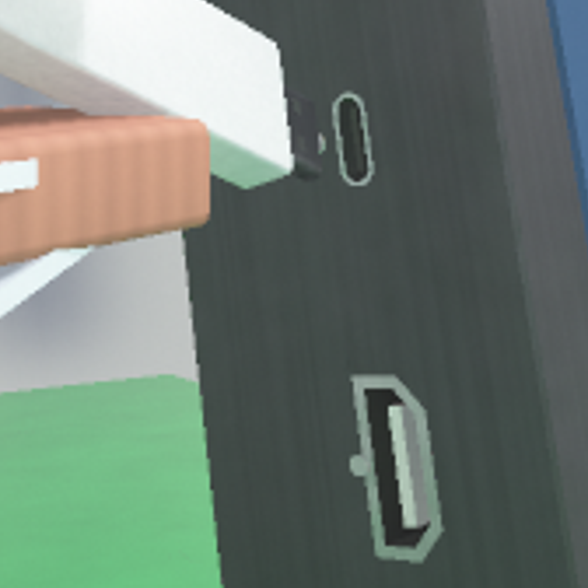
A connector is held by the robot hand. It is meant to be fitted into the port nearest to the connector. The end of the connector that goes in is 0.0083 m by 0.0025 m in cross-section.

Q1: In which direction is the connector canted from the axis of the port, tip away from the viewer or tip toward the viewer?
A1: Toward
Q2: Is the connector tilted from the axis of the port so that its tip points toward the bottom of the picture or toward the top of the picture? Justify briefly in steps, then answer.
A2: Tip at (308, 140)
30 mm back along its center line: (87, 22)
If it were straight, that would be at (86, 143)
The difference has a component of 121.7 px toward the top of the picture
At about 13.05 px/mm, that's 121.7 / 13.05 = 9.3 mm
Its back end leans asin(9.3 / 30) = 18° that way, so its tip points toward the bottom of the picture
Answer: Down
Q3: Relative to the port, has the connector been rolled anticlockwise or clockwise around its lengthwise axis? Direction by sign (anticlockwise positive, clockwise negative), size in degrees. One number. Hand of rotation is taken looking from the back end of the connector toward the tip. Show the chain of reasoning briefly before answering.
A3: Across its tip, its midline runs from (303, 101) to (313, 181)
Matched to the port, that would run from (310, 98) to (306, 183)
So it's rolled about 11° anticlockwise
Answer: 11
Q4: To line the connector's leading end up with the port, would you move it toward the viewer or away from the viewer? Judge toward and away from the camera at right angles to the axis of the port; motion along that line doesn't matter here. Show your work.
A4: Tip at (308, 140), port at (352, 139)
Gap along the axis ≈ 13.4 mm
Pushed straight in, it lands at (384, 139)
Its miss has a component of 31.2 px toward the viewer
Scale that way ≈ 8.86 px/mm
Offset = 31.2 / 8.86 = 3.5 mm
Answer: Away
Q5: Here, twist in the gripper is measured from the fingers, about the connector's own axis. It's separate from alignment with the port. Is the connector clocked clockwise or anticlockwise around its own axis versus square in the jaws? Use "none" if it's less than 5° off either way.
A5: Anticlockwise
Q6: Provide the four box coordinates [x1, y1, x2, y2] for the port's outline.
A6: [337, 97, 368, 181]
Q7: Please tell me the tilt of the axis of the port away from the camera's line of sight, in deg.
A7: 31°
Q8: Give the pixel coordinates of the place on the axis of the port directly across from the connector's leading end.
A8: (276, 140)
